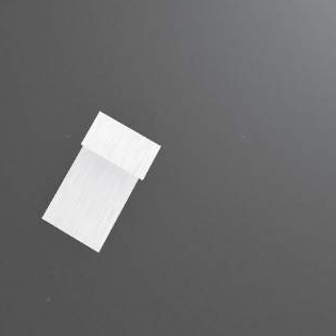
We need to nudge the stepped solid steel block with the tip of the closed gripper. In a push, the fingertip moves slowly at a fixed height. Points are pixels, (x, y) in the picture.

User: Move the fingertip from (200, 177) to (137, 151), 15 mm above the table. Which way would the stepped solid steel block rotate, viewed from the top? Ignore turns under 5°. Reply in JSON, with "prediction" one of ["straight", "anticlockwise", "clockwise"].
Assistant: {"prediction": "anticlockwise"}
